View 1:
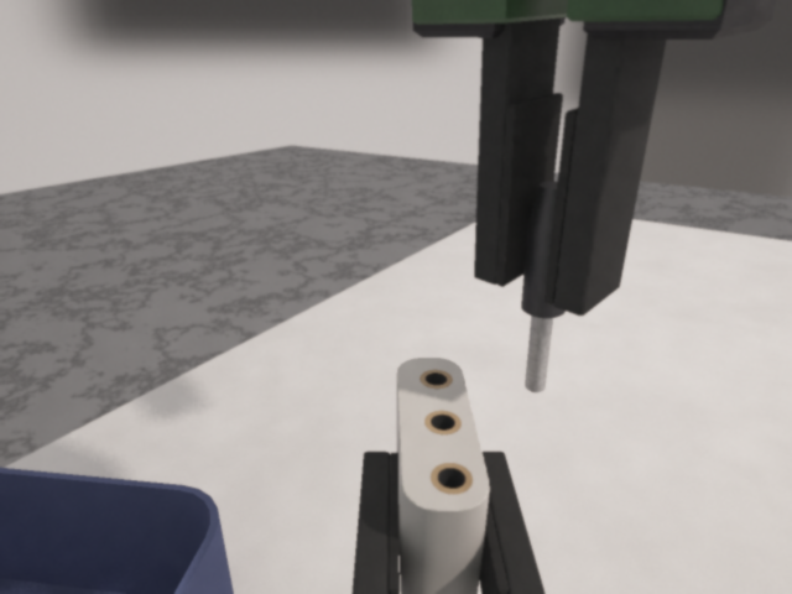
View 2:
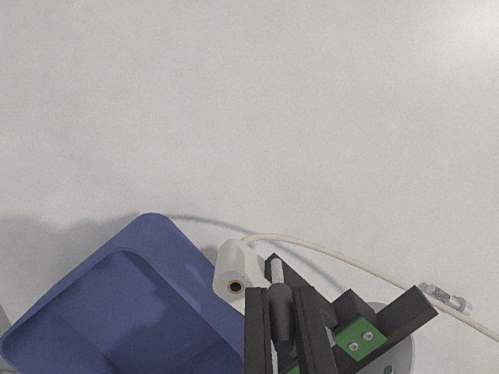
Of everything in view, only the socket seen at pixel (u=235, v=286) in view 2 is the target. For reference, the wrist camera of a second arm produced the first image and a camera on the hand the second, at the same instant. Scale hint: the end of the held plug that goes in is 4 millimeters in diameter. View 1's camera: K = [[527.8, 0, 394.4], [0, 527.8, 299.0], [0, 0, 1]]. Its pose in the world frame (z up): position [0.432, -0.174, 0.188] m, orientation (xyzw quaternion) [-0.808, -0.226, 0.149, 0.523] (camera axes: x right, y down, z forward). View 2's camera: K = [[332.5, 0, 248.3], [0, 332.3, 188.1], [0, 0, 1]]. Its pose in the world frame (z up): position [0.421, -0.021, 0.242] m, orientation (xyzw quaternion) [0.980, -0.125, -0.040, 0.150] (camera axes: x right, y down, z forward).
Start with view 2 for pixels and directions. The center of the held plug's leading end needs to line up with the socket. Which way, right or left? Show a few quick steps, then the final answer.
Tip at (276, 261), socket at (235, 286)
Gap along the axis ≈ 0.2 mm
Pushed straight in, it lands at (276, 261)
Its miss has a component of 41.3 px right
Scale that way ≈ 2.58 px/mm
Offset = 41.3 / 2.58 = 16.0 mm
Final answer: Left
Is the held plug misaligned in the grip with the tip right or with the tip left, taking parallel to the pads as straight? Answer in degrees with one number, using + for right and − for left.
1
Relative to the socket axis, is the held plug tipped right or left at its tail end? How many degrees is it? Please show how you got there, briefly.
Tip at (276, 261)
30 mm back along its center line: (281, 318)
If it were straight, that would be at (283, 316)
The difference has a component of 2.1 px left
At about 3.38 px/mm, that's 2.1 / 3.38 = 0.6 mm
Its tail end leans asin(0.6 / 30) = 1° that way, so its tip points right
Final answer: Left, 1°
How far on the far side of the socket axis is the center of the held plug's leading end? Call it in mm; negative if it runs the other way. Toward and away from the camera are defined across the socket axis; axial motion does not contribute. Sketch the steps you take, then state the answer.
View 2: tip at (276, 261), socket at (235, 286)
View 1: tip at (534, 388), socket at (436, 379)
Let g be the gap along the axis, d the offset away from view 2's camera, and s the offset to the right in view 2
s ≈ 16.0 mm
In view 2 it looks -10.2 mm out along the axis: 0.59 g + 0.81 d - 0.08 s = -10.2
In view 1 it looks -0.8 mm out along the axis: 0.82 g - 0.44 d - 0.37 s = -0.8
Solving: g = 0.2 mm, d = -11.2 mm
Final answer: -11.2
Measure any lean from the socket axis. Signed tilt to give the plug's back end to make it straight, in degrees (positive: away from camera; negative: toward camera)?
-2°
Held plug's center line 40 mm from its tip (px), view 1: (555, 188)
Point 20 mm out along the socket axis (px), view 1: (440, 290)
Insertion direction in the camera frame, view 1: [0.00, 0.89, 0.45]
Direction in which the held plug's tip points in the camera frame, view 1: [0.03, 0.89, 0.45]
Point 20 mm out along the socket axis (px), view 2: (232, 323)
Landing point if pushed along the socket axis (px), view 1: (534, 389)
